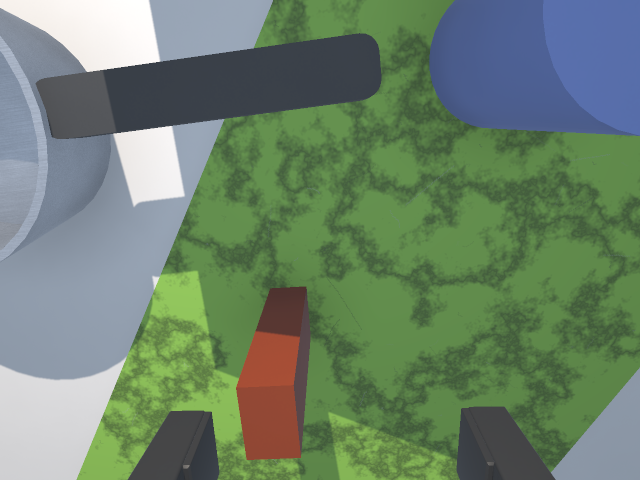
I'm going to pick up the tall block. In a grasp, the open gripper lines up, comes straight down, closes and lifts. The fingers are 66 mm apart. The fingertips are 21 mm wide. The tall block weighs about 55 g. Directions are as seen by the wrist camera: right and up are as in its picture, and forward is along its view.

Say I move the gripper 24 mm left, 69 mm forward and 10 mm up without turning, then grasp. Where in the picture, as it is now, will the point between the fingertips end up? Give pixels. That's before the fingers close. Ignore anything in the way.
(275, 340)

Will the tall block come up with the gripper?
Yes.

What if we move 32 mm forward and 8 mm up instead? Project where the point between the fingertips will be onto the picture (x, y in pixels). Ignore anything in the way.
(332, 372)

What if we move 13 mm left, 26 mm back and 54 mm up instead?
(278, 243)
